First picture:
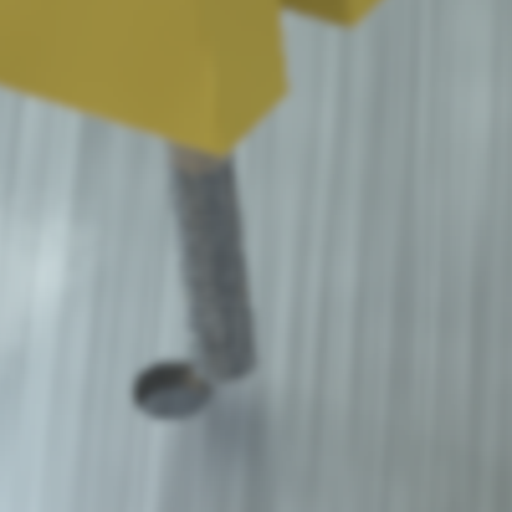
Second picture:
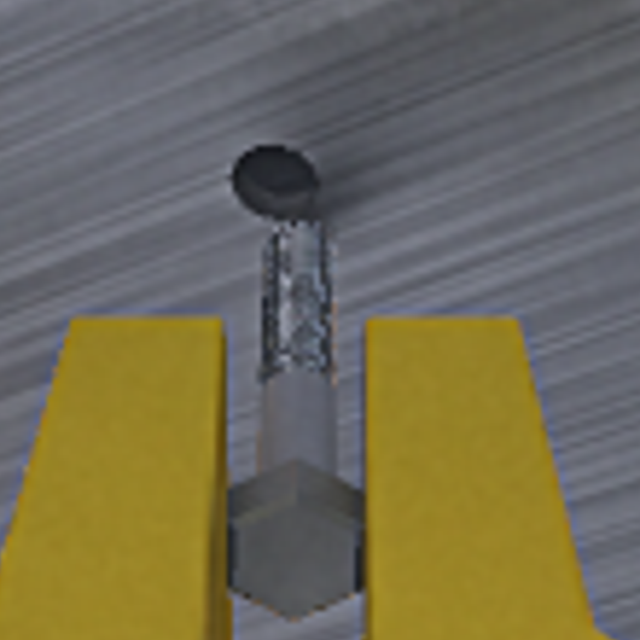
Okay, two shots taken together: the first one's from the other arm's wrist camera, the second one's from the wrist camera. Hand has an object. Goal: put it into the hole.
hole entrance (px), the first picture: [171, 390]
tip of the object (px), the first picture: [225, 365]
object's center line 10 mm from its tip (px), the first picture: [212, 258]
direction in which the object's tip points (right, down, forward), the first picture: [0.01, 0.68, 0.73]
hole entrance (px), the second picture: [275, 182]
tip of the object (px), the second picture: [301, 251]
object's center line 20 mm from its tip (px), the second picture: [298, 408]
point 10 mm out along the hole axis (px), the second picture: [251, 265]
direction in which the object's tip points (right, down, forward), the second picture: [0.00, -0.50, 0.87]
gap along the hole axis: 0.3 cm
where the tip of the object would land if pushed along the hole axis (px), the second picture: [307, 230]
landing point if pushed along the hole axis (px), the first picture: [228, 388]

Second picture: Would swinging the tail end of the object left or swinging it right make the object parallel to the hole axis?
left

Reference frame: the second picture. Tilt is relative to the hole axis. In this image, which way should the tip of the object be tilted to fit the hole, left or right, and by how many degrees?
Right, 6 degrees

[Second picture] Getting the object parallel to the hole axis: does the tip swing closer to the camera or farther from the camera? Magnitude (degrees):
7° closer

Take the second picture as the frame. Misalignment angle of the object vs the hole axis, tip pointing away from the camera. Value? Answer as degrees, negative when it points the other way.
7

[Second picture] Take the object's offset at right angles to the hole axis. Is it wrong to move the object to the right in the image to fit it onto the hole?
Yes

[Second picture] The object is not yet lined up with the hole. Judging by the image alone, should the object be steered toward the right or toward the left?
Toward the left

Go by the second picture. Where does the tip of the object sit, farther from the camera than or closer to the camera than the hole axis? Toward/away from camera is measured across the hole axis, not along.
farther

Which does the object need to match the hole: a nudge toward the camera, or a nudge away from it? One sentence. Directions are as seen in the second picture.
It needs a nudge toward the camera.

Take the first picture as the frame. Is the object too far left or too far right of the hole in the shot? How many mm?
Right, 4 mm

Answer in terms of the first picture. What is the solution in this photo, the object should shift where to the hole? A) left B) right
A
